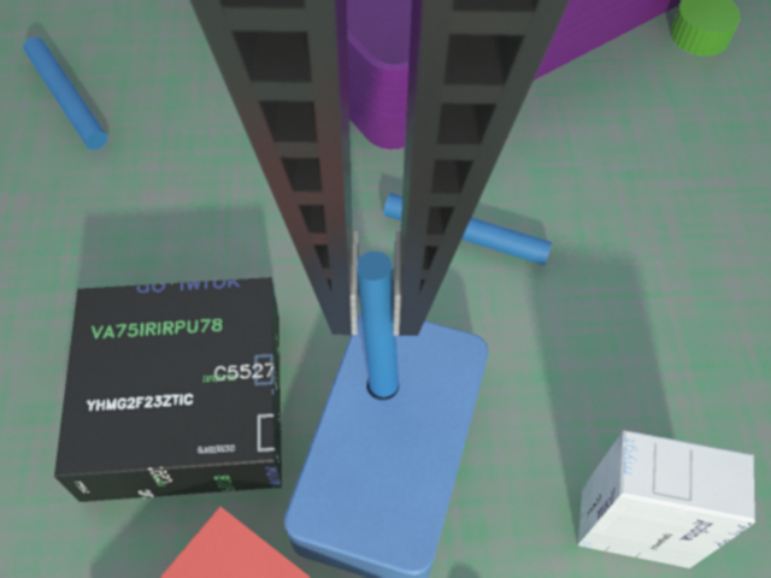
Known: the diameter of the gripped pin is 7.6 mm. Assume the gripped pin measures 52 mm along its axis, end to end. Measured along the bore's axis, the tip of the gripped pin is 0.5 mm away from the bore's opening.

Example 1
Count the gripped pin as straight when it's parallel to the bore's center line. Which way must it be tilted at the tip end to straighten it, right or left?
left

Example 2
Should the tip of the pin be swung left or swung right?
It should be swung left.

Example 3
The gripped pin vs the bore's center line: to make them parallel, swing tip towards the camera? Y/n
No

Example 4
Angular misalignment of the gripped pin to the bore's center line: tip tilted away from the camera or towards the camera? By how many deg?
3° towards

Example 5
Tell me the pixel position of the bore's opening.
x=382, y=385

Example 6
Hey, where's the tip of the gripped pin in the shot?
x=384, y=383

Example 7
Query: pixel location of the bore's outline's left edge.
x=365, y=384

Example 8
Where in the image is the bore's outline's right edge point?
x=399, y=385

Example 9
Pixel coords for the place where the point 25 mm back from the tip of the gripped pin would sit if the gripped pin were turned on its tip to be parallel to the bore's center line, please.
x=385, y=339

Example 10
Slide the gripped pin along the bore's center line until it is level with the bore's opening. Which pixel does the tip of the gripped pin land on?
x=384, y=384
